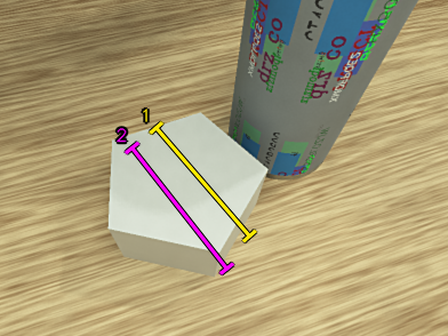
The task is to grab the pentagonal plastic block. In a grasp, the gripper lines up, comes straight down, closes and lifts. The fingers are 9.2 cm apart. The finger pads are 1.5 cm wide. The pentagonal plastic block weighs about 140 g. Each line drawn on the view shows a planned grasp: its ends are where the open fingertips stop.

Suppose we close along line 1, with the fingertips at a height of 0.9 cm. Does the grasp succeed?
Yes.
